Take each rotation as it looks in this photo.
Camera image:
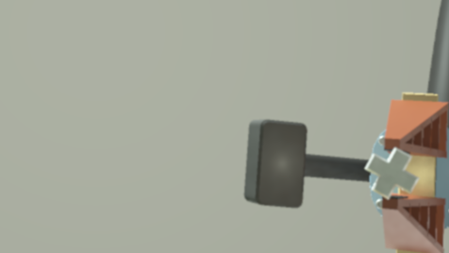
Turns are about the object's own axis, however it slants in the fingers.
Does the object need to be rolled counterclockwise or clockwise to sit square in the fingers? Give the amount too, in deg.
25° counterclockwise
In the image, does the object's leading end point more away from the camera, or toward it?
Toward
